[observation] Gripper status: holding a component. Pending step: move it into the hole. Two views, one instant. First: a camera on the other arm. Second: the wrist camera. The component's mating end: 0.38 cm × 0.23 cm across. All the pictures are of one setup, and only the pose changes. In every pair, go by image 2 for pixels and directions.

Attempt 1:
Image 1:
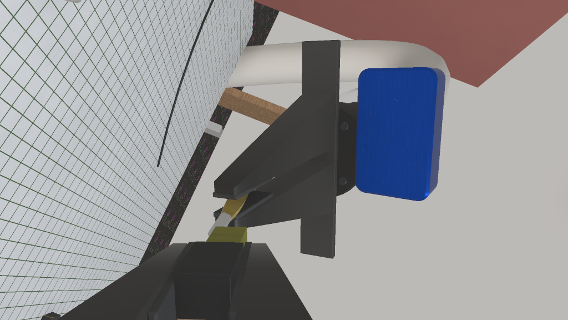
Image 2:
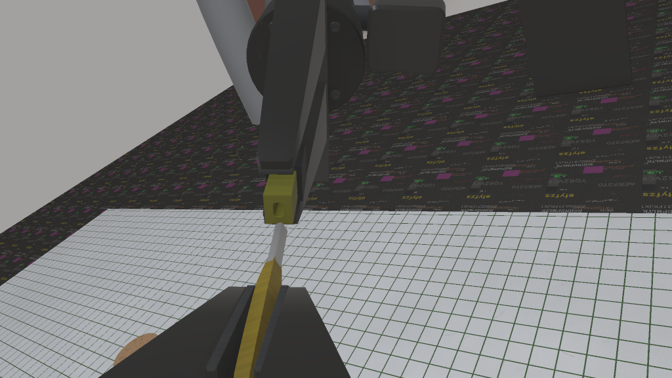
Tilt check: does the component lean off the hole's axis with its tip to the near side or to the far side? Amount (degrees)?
0.0°

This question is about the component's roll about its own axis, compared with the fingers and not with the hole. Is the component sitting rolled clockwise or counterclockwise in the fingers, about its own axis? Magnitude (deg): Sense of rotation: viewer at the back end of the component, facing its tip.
counterclockwise, 26.2°

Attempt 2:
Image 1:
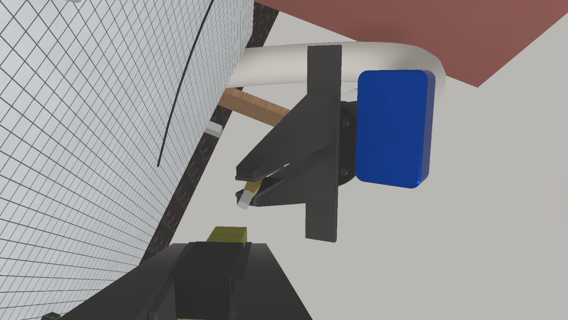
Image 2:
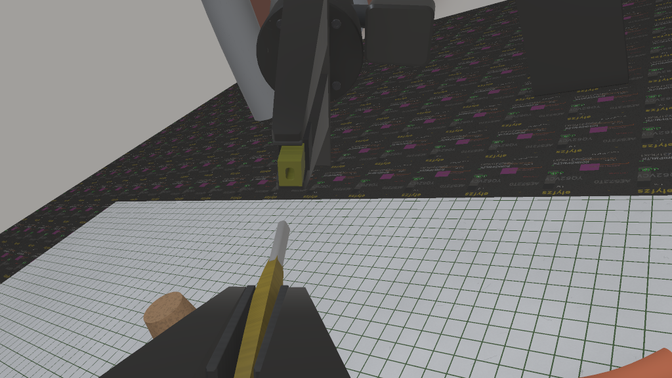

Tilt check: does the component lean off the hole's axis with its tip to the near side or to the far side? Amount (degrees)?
near side, 1.8°

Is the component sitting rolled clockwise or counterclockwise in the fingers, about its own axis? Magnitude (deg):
counterclockwise, 22.9°
